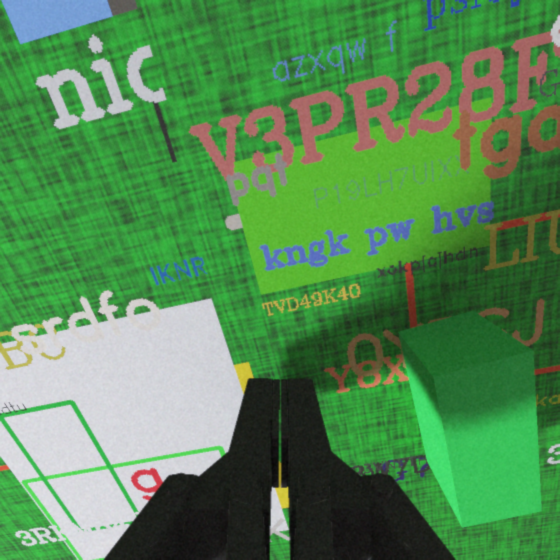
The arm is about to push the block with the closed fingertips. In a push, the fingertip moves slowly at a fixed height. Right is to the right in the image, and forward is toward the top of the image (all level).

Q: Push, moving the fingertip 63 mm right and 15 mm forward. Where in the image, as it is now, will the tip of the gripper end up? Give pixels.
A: [461, 366]

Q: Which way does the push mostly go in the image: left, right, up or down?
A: right

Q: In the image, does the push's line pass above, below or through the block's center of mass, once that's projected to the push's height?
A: Above it

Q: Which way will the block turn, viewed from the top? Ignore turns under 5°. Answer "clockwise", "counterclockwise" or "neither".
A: clockwise
